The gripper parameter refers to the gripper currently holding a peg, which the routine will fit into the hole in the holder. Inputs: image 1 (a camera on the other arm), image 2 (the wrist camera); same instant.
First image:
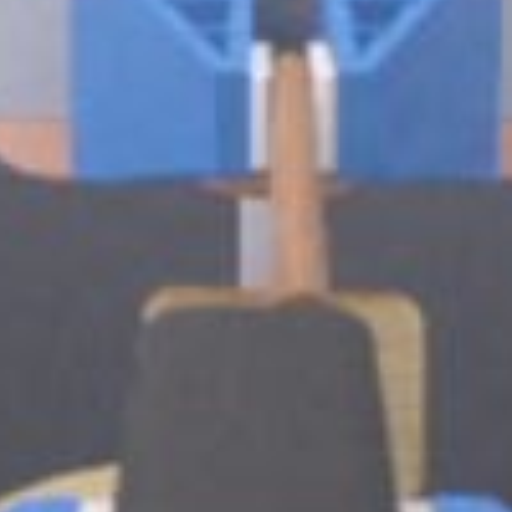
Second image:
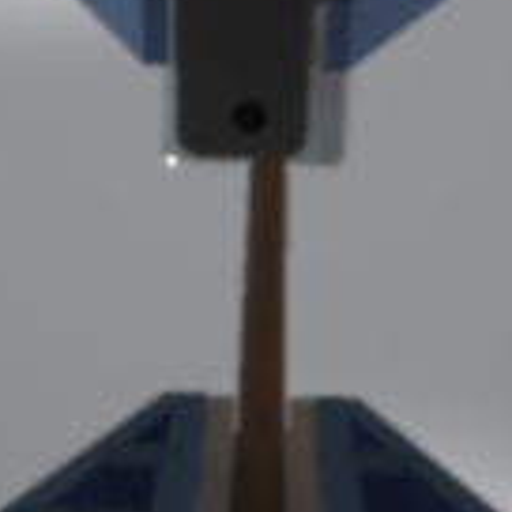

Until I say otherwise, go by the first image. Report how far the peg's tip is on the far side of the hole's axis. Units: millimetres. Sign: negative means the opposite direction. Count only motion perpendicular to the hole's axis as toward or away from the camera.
0.3

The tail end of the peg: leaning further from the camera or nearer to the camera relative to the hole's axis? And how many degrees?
nearer, 3°

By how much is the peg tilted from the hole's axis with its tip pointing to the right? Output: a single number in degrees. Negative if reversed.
0

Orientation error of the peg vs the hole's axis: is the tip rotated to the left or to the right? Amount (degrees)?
0°

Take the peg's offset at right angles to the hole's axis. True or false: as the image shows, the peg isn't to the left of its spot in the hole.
True

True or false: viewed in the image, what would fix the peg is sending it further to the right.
False
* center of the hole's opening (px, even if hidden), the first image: (270, 388)
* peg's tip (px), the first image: (302, 314)
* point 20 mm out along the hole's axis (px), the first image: (268, 264)
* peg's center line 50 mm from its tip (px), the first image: (290, 74)
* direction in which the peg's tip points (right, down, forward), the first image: [0.00, 0.32, -0.95]
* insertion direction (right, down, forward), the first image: [0.00, 0.27, -0.96]
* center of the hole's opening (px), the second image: (249, 117)
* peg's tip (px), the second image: (268, 168)
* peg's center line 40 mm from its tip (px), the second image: (259, 456)
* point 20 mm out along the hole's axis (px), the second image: (242, 213)
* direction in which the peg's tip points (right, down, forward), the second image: [0.01, -0.48, 0.88]
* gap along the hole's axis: 11.5 mm
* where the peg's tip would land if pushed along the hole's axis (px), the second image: (270, 116)
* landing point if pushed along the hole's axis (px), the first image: (306, 391)
